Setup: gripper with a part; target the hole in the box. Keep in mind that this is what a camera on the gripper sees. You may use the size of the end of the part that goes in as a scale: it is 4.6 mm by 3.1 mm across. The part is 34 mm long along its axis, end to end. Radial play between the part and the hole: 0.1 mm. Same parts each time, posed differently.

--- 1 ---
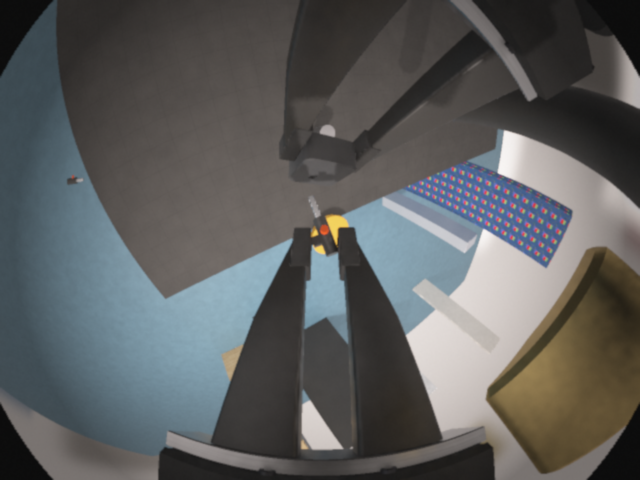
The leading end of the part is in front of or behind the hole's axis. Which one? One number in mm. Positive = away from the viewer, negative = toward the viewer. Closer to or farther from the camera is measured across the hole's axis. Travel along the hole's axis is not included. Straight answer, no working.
1.6

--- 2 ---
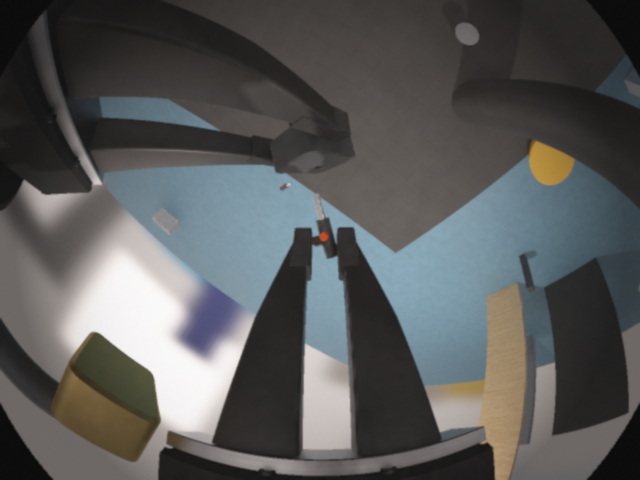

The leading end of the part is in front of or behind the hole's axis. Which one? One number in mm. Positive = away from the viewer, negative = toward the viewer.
5.0

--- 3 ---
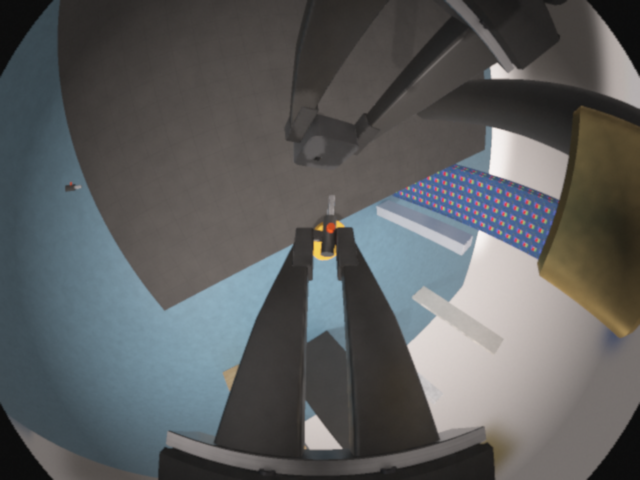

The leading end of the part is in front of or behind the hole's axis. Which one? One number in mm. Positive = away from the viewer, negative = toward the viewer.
3.9

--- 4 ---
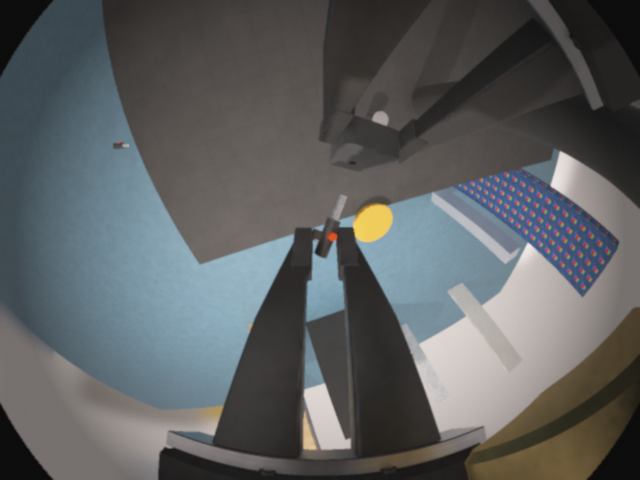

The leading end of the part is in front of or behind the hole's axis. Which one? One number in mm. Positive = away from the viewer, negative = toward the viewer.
2.7

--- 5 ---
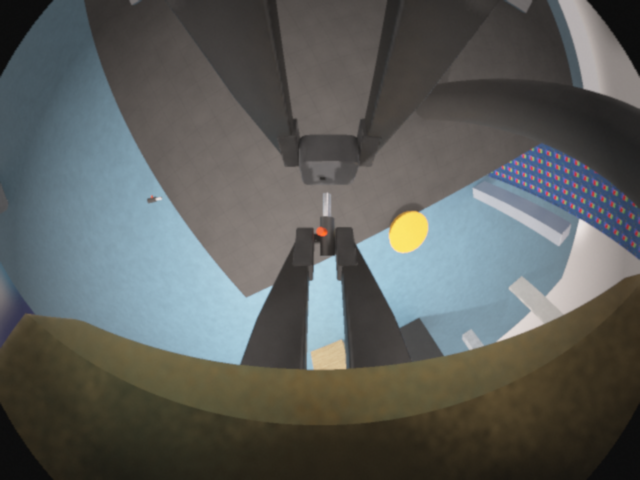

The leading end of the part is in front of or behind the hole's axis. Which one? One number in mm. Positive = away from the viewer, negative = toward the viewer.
1.0

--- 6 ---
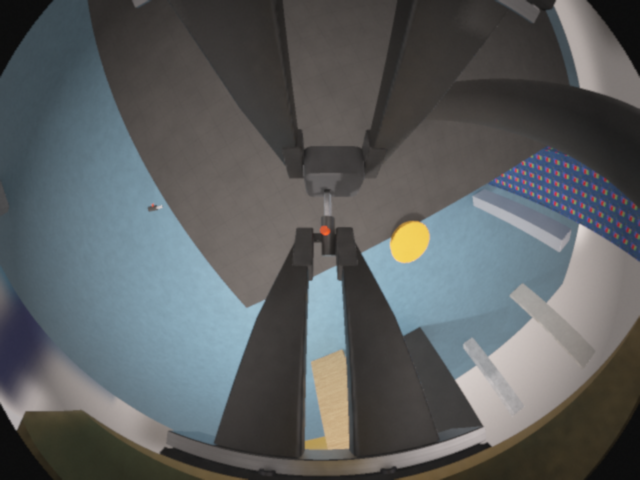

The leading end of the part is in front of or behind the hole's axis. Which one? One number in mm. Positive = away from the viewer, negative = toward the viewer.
2.1

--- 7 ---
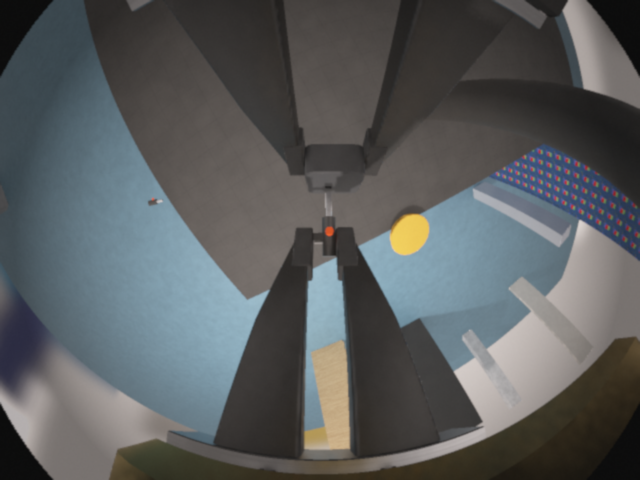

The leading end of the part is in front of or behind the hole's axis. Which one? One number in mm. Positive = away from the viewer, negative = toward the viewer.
0.0

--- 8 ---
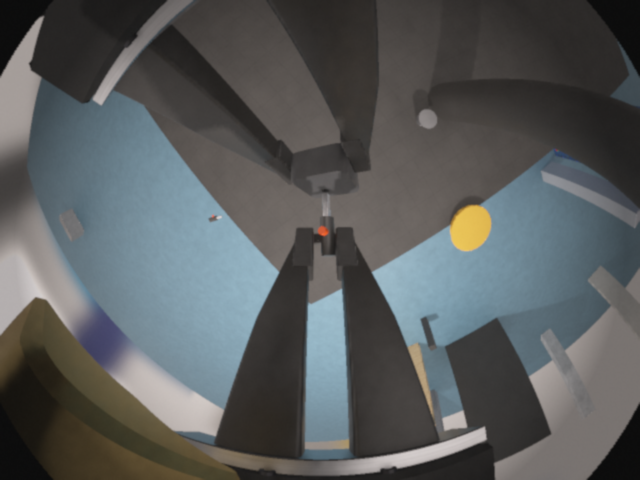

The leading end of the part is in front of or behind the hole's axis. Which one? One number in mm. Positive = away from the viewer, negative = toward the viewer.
0.0
